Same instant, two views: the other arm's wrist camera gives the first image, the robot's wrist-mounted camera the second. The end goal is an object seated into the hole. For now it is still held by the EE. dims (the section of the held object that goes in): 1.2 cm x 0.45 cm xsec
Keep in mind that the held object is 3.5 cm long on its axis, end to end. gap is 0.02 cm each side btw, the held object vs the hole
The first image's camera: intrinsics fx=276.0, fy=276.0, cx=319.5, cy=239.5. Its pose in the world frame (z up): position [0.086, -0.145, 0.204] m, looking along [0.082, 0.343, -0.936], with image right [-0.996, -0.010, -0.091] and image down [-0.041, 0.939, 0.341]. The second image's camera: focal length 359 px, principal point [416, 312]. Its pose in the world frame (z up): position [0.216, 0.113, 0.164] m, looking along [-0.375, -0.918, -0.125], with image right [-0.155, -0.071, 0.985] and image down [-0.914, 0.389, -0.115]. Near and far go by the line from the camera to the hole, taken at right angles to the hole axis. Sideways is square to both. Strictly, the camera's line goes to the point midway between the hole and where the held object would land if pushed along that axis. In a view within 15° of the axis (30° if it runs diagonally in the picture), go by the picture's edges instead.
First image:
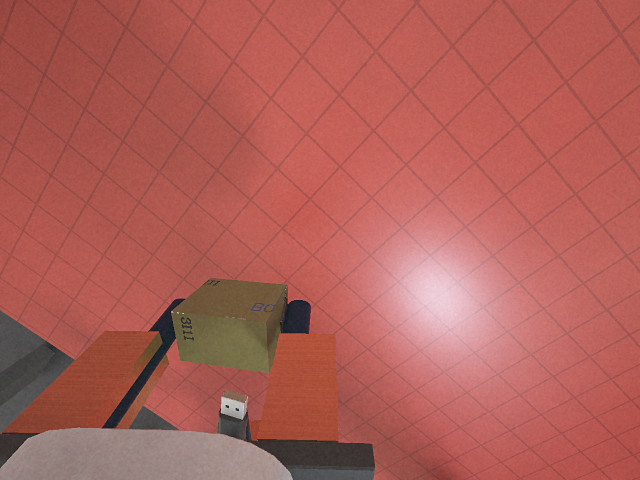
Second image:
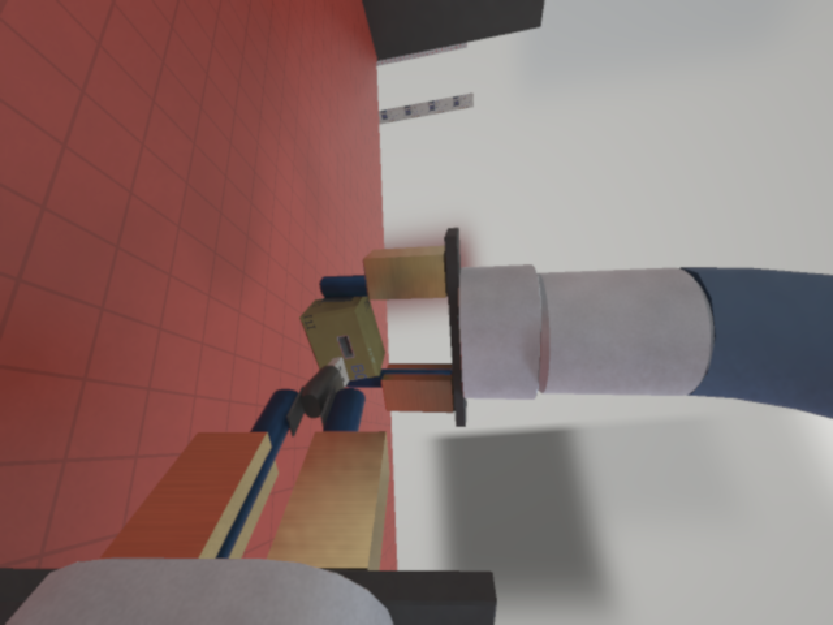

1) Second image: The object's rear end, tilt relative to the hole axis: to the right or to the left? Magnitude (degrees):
Left, 7°

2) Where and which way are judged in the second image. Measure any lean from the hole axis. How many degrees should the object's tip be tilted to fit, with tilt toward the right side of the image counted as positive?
-7°

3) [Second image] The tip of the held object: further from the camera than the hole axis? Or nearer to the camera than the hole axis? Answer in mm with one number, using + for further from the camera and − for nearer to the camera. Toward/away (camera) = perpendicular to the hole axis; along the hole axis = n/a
-3

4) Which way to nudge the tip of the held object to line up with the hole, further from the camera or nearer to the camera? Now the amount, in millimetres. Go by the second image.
Further, 3 mm

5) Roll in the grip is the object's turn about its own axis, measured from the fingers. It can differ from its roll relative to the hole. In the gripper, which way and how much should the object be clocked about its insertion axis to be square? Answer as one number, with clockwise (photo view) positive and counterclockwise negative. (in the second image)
11°

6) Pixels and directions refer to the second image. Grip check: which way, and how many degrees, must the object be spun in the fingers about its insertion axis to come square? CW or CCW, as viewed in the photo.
CW 11°

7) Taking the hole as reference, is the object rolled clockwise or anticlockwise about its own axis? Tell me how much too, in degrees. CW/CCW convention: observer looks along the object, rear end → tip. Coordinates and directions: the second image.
Anticlockwise, 1°

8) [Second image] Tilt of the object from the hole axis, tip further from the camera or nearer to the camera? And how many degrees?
Further, 7°

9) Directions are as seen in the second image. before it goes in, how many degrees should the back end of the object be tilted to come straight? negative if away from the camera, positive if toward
-7°
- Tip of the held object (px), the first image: [235, 396]
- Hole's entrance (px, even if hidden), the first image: [235, 350]
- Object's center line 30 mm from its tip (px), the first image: [231, 435]
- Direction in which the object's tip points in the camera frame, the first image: [0.17, -0.91, -0.37]
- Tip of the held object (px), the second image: [341, 369]
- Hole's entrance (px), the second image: [345, 347]
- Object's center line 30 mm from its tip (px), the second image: [315, 400]
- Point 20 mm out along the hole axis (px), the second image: [336, 367]
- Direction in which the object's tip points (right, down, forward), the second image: [0.11, -0.23, 0.97]
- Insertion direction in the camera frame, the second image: [0.05, -0.39, 0.92]
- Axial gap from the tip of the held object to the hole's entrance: 24 mm
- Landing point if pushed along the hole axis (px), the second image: [352, 344]
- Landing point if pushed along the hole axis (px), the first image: [230, 356]

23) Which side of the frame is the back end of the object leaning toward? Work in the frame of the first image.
Left
